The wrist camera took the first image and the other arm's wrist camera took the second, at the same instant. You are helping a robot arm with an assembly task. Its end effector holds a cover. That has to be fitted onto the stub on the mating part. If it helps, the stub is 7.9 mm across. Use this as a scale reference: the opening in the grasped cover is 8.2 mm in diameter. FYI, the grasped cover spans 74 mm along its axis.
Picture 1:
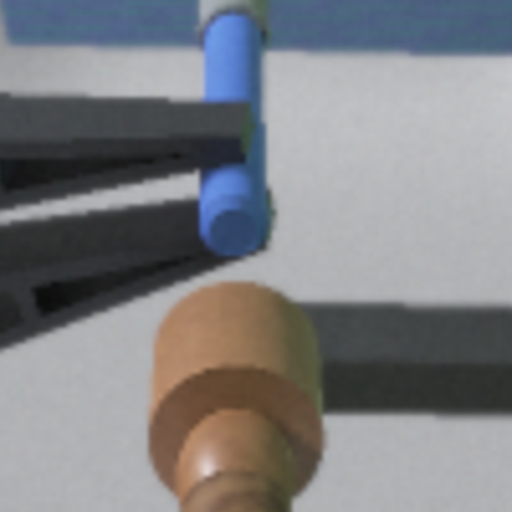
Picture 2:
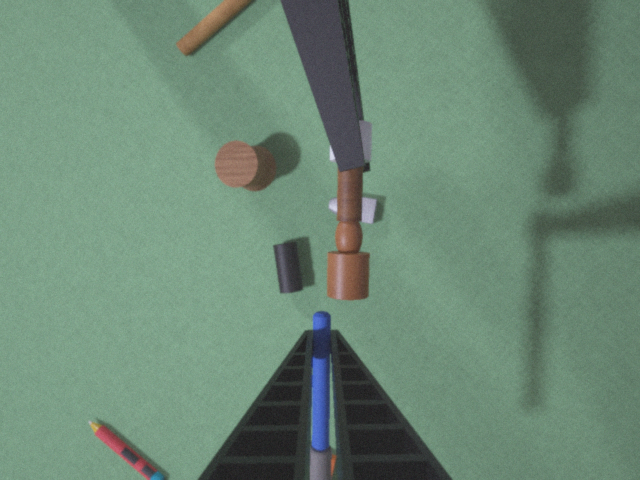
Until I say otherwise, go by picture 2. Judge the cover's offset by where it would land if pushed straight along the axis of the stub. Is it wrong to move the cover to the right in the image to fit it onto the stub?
Yes

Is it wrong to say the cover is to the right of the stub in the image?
No

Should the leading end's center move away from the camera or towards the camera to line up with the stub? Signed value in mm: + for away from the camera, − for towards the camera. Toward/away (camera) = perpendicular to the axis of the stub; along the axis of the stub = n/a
2

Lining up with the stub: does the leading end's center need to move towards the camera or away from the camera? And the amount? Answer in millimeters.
2 mm away

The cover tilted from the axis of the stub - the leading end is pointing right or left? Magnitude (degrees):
0°

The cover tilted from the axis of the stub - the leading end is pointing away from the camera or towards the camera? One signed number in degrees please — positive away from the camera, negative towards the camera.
0
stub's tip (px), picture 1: [233, 230]
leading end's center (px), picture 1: [236, 352]
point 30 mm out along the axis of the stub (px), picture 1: [232, 359]
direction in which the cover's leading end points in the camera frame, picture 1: [-0.01, -0.43, 0.90]
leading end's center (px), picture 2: [347, 296]
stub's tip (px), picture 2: [322, 312]
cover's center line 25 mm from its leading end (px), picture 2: [348, 239]
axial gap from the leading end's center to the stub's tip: 8 mm
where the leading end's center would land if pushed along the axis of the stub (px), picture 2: [347, 313]
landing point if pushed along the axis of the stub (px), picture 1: [236, 319]
